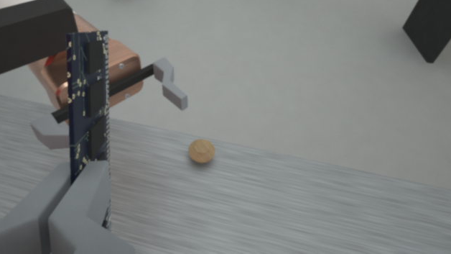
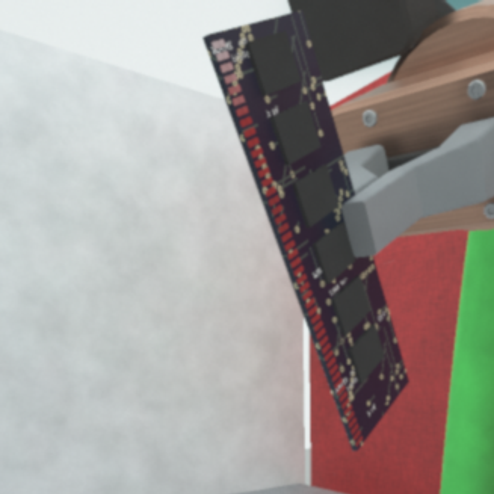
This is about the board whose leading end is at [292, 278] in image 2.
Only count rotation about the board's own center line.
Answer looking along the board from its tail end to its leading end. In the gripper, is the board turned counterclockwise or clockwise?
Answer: Clockwise

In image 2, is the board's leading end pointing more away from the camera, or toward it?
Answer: Toward
